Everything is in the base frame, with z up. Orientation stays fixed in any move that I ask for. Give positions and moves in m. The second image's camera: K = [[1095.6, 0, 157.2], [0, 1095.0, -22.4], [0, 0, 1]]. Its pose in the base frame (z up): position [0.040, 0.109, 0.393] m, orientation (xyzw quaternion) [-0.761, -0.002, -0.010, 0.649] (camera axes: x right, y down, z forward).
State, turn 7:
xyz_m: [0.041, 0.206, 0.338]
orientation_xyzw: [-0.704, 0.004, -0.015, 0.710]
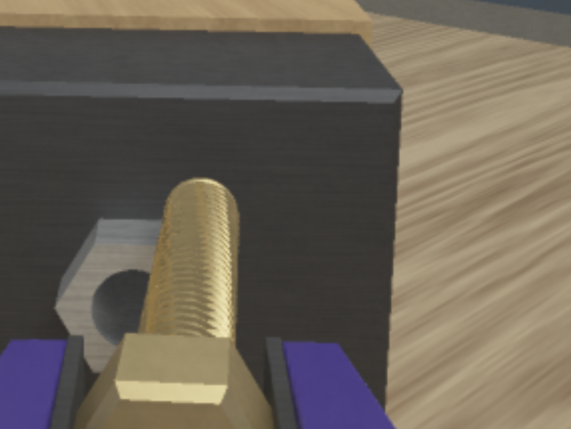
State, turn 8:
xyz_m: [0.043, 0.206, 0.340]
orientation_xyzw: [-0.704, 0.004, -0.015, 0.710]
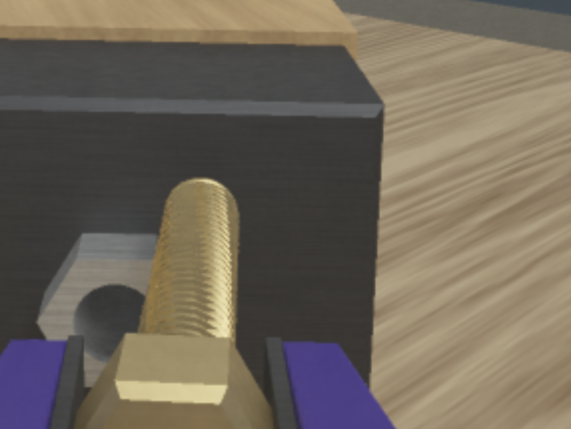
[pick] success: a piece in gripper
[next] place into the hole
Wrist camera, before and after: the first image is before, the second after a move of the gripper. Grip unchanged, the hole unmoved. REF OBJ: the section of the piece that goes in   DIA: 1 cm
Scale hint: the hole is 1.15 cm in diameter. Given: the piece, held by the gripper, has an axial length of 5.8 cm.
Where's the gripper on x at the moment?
0.043
